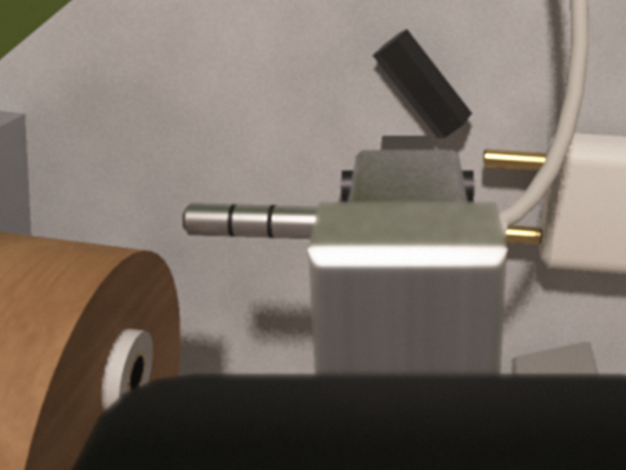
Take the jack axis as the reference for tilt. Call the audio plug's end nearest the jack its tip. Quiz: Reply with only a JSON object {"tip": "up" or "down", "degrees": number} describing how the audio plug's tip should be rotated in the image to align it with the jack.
{"tip": "up", "degrees": 5}

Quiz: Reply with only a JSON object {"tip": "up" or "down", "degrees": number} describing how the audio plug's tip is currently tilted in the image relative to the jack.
{"tip": "down", "degrees": 5}

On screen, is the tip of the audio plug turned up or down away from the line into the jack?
down

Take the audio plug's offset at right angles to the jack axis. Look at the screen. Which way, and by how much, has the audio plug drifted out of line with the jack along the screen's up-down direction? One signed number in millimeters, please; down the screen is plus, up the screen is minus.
-29.2 mm

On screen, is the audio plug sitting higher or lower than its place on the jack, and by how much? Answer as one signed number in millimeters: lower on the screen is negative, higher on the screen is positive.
+29.2 mm
